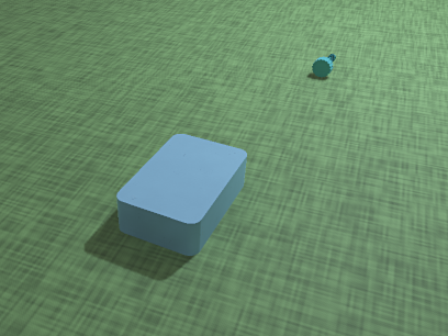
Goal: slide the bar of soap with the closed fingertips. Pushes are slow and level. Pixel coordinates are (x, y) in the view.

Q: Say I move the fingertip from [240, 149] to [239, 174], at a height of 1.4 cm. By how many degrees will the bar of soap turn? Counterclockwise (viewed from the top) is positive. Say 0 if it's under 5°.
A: -17
